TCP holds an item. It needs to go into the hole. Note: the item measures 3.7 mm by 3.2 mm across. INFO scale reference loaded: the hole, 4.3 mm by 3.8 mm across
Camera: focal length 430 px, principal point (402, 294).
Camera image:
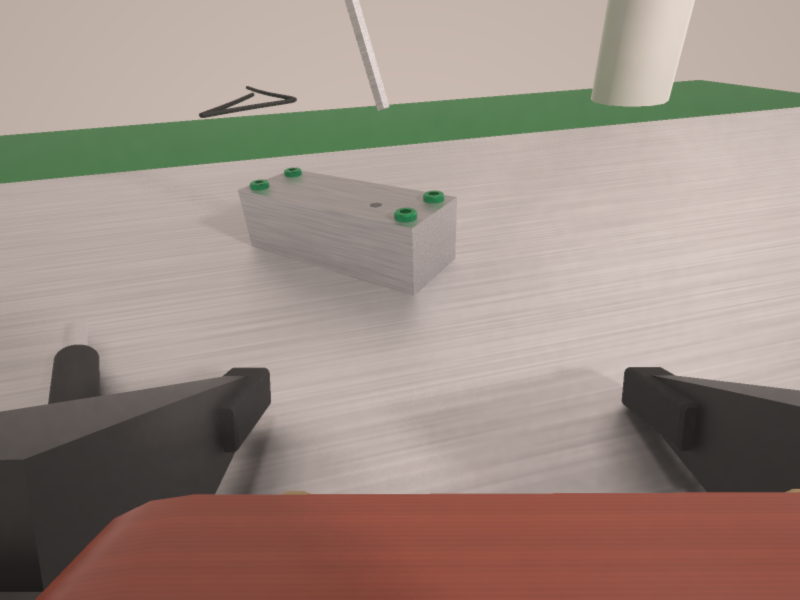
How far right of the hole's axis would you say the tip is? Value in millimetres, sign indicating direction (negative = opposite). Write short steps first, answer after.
Tip at (383, 109), hole at (375, 205)
Gap along the axis ≈ 28.9 mm
Pushed straight in, it lands at (389, 212)
Its miss has a component of 13.4 px right
Scale that way ≈ 3.25 px/mm
Offset = 13.4 / 3.25 = 4.1 mm
So: 4.1
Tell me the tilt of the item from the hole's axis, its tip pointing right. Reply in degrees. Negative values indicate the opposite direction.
14
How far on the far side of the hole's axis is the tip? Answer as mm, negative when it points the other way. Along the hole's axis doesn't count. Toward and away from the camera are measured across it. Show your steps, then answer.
Tip at (383, 109), hole at (375, 205)
Gap along the axis ≈ 28.9 mm
Pushed straight in, it lands at (389, 212)
Its miss has a component of 7.9 px towards the camera
Scale that way ≈ 1.19 px/mm
Offset = 7.9 / 1.19 = 6.6 mm
So: -6.6
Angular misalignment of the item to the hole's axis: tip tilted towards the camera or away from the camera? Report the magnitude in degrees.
towards, 10 degrees
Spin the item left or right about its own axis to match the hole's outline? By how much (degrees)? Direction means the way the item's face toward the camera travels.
Unclear from this view: probably between 34 degrees left and 1 degree right. A closer look or another angle would help.
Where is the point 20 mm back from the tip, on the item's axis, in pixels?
(358, 24)
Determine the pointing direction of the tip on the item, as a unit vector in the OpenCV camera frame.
[0.29, 0.88, 0.38]
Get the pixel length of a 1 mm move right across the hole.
3.2
